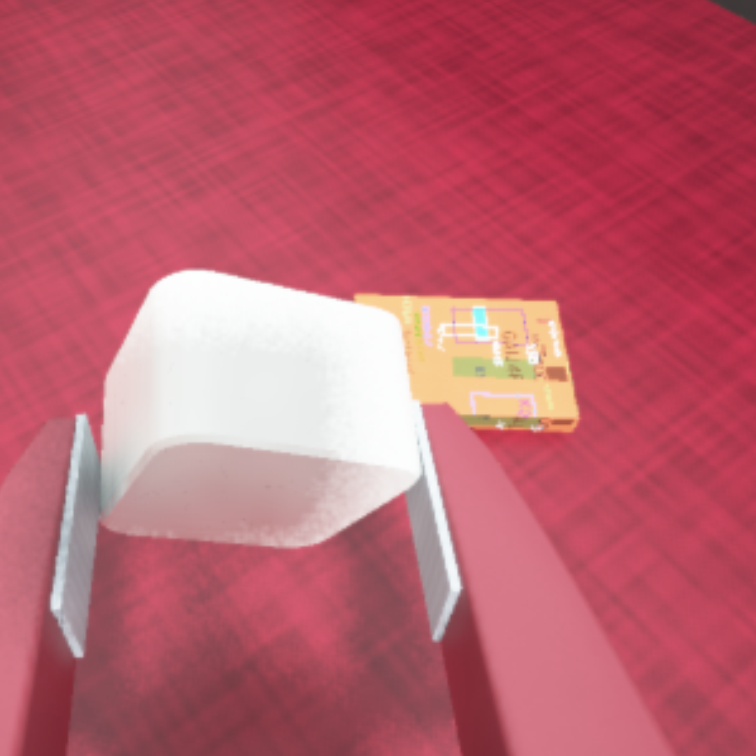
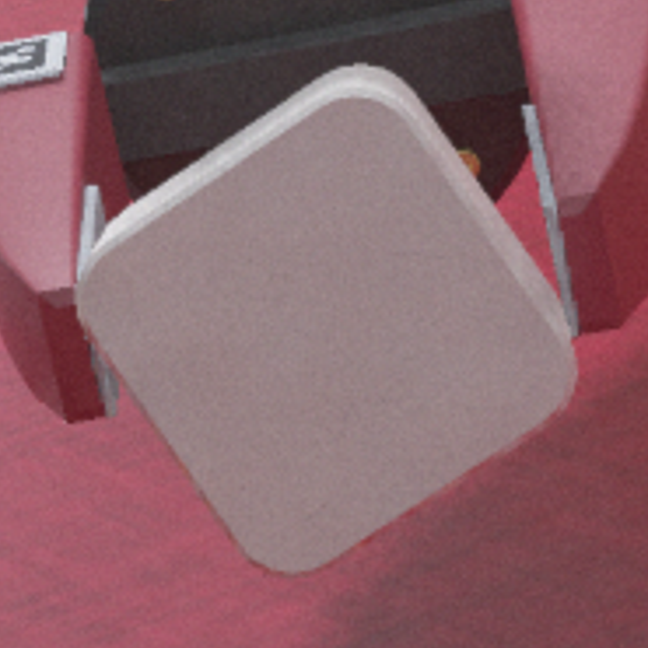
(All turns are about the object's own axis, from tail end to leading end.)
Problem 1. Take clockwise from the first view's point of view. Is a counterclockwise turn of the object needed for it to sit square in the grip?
yes

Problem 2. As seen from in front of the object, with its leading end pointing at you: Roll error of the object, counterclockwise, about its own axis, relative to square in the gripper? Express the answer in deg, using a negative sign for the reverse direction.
24

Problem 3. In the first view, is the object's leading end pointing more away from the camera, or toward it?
away

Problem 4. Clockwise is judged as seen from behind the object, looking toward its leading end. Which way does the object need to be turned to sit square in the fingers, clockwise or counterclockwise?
counterclockwise
